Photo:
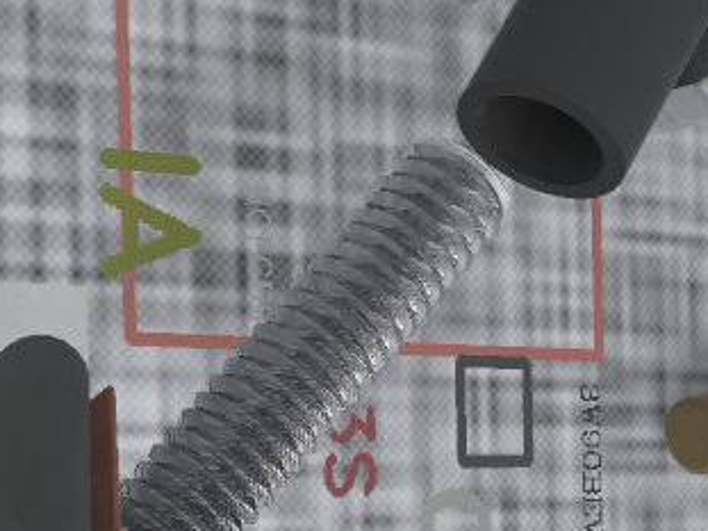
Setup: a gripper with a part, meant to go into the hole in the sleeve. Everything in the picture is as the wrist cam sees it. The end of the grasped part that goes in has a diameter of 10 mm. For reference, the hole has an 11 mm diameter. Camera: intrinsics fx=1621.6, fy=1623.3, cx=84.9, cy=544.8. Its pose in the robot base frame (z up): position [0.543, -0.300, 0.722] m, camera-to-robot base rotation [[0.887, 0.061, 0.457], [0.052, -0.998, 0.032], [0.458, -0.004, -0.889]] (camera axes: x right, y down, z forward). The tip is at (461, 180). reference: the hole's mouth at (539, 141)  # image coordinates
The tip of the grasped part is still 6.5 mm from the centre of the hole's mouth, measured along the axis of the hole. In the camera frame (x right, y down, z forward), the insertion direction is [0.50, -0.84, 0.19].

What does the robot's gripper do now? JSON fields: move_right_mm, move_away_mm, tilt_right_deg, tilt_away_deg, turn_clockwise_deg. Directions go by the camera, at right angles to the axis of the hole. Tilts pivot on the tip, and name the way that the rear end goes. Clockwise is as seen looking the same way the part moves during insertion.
{"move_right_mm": 3.8, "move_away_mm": 0.8, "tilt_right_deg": 10, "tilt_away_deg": 1, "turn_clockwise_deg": 0}

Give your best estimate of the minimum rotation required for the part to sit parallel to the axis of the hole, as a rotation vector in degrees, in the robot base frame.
[-4, 1, 9]

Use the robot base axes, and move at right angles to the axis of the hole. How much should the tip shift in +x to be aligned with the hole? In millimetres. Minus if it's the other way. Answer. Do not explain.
3.2

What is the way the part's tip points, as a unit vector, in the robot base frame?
[0.61, 0.78, 0.13]

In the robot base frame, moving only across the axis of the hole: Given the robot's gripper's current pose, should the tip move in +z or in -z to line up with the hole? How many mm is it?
1.2 mm +z

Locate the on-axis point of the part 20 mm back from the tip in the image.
(306, 364)

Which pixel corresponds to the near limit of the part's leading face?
(476, 152)

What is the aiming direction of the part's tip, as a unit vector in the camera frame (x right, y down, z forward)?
[0.64, -0.75, 0.18]

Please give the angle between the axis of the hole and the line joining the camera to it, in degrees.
60

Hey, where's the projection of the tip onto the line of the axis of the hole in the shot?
(502, 207)

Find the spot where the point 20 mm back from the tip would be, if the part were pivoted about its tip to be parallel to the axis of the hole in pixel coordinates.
(342, 389)
